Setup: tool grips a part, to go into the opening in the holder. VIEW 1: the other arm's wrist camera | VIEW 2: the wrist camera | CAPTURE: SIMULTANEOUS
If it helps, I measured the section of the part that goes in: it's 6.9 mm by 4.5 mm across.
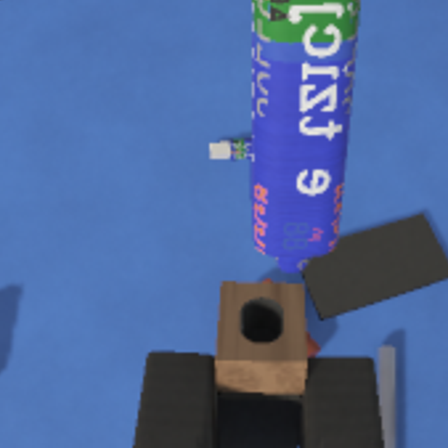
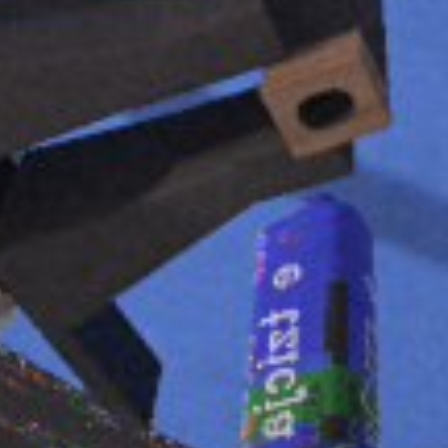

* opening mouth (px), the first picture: [261, 320]
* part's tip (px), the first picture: [290, 257]
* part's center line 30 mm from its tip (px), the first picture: [301, 33]
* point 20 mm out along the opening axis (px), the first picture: [266, 212]
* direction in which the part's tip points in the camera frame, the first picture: [-0.02, 0.88, 0.47]
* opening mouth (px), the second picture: [326, 110]
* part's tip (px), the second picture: [317, 204]
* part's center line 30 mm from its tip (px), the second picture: [311, 386]
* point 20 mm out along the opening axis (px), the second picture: [325, 207]
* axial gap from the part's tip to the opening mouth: 15.0 mm
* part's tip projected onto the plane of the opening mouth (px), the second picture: [318, 133]
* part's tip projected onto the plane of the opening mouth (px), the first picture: [285, 334]
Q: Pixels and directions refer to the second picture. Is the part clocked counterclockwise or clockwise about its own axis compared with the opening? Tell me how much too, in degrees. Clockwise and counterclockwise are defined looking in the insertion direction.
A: counterclockwise, 3 deg
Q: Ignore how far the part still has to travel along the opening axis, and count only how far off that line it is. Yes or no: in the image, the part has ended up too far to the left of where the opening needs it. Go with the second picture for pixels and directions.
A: Yes
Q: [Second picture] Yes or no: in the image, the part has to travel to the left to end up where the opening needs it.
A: No
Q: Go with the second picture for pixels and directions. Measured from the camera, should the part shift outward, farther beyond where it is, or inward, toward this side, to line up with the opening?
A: Inward
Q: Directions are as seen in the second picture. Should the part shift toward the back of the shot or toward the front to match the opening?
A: Toward the front
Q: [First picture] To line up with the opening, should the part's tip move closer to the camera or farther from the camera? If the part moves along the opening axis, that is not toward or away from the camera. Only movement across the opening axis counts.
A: farther
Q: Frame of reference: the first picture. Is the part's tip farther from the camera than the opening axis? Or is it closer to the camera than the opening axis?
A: closer
